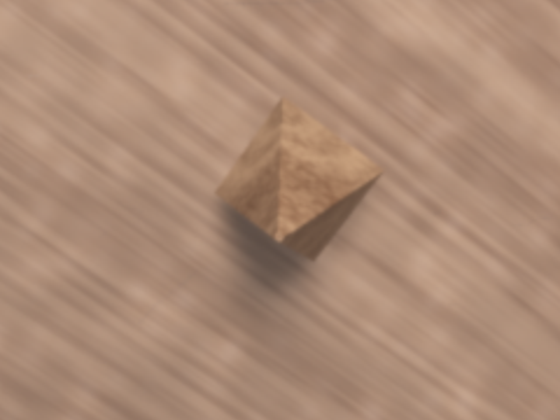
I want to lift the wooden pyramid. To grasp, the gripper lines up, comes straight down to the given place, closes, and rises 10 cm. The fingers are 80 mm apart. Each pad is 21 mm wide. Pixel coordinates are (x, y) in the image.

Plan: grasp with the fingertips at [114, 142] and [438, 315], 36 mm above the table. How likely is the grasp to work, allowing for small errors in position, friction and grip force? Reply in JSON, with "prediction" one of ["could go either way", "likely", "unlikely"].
{"prediction": "likely"}
